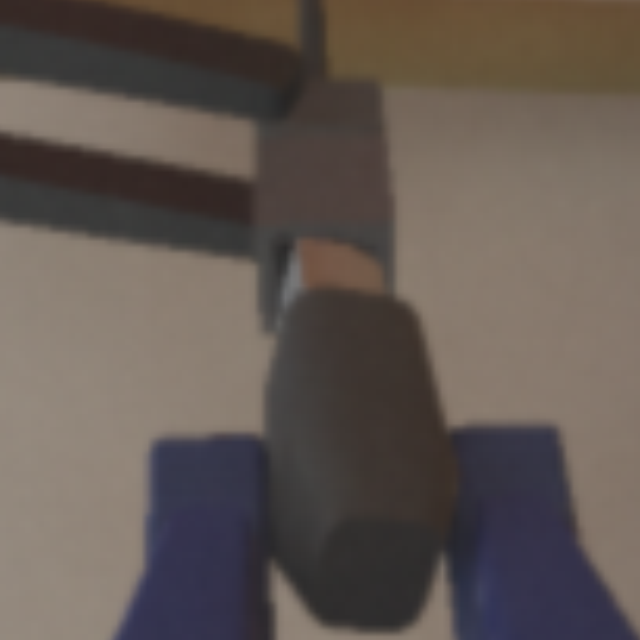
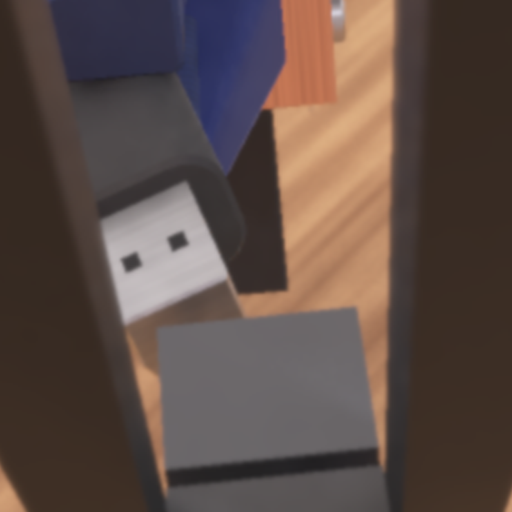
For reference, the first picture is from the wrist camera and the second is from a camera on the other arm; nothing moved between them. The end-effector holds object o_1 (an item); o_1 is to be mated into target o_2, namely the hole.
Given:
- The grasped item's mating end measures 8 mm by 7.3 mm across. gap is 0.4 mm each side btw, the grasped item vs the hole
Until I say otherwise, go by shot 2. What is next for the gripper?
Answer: Tilt the item's tail end 12° to the right and 3° toward the viewer, pivoting on its tip. Turn it 14° anticlockwise, as seen from its tail end. Move the item 4.5 mm to the right. Then guide it straight in.
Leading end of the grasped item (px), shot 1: x=329, y=284
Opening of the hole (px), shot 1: x=326, y=279
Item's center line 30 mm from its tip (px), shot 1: x=364, y=508
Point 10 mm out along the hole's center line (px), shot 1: x=330, y=358
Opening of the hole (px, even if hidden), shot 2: x=264, y=386
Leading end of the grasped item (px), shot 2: x=192, y=337
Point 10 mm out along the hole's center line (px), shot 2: x=253, y=289
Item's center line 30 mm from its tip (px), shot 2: x=100, y=112
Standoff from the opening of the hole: 5.8 mm
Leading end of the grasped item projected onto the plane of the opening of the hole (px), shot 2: x=196, y=394
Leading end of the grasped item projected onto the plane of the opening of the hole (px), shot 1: x=326, y=240

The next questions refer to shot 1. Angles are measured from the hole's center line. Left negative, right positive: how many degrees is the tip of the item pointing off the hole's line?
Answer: -3°

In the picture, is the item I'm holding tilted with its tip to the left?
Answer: Yes
